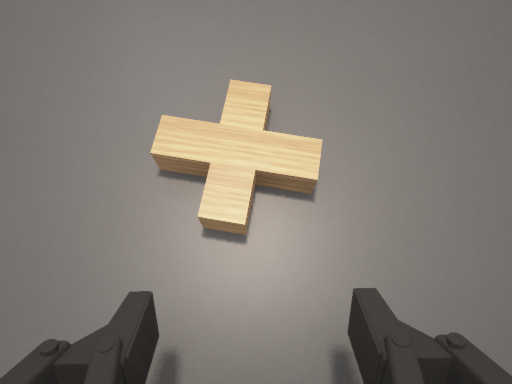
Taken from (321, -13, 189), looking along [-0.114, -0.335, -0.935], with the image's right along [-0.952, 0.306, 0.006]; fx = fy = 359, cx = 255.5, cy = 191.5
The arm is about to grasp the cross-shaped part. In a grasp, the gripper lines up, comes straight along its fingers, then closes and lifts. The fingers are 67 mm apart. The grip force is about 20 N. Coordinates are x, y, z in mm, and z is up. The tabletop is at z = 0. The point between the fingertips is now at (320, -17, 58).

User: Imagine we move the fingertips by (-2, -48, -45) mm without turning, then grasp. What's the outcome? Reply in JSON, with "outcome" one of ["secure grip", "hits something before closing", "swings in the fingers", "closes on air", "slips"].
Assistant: {"outcome": "secure grip"}

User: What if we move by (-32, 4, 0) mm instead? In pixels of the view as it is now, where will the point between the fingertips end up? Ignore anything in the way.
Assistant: (343, 294)

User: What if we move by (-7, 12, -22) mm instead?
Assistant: (280, 339)

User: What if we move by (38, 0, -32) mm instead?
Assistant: (167, 344)

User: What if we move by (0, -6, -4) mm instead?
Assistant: (248, 297)

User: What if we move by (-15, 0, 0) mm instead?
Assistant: (293, 299)

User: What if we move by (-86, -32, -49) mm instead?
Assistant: (390, 203)

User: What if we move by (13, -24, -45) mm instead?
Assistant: (212, 274)

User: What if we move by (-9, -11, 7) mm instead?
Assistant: (268, 270)
